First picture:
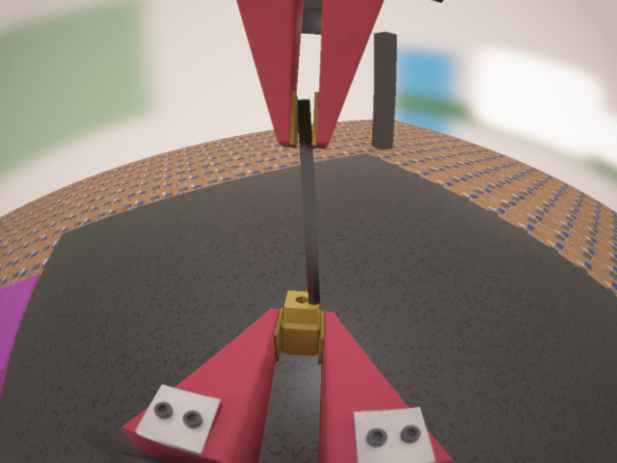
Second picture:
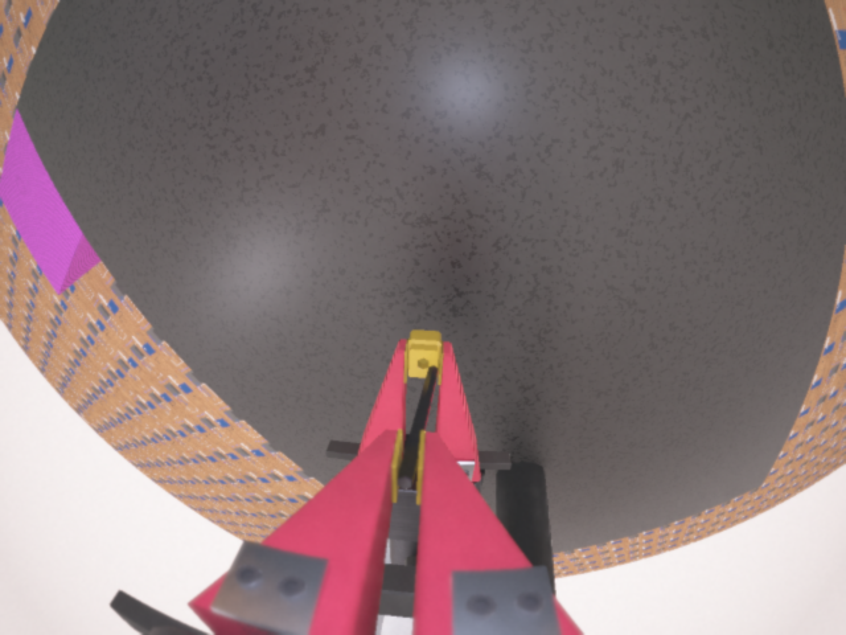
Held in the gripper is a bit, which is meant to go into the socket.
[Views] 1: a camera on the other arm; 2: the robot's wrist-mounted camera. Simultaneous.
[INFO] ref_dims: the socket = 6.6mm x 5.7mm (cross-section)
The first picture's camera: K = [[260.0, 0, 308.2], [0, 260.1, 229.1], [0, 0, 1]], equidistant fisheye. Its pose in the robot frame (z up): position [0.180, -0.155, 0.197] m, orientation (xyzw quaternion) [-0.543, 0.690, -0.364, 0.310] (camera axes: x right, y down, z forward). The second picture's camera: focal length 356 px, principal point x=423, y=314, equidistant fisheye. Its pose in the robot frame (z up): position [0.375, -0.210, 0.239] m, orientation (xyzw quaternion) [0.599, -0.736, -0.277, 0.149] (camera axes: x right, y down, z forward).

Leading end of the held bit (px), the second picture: x=433, y=369
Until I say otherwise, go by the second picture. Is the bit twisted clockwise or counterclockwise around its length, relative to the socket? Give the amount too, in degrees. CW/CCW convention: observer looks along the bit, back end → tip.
Can't tell exactly from this view: probably between 26° clockwise and 4° counterclockwise. I'd look again from closer, or from another side.
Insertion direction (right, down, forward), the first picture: [-0.04, 0.97, 0.24]
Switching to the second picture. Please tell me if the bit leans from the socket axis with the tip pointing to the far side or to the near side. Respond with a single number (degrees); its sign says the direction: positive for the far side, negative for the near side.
0
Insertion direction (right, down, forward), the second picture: [0.04, -0.30, 0.95]
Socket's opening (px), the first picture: x=302, y=299
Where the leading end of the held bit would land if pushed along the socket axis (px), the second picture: x=433, y=369
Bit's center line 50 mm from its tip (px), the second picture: x=419, y=425
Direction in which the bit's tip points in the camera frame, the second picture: [0.13, -0.29, 0.95]
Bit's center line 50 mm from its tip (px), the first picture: x=308, y=183
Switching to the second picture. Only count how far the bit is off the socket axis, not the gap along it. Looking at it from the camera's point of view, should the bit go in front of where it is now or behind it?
front
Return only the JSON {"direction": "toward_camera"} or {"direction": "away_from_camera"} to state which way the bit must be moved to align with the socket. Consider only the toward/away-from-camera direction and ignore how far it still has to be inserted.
{"direction": "toward_camera"}
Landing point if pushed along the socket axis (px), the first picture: x=314, y=303
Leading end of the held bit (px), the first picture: x=314, y=302
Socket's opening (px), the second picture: x=423, y=364
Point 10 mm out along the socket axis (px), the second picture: x=422, y=373
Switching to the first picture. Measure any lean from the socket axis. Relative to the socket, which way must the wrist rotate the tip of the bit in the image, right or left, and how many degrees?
Left, 5 degrees
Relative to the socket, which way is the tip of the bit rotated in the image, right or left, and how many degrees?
Right, 5 degrees
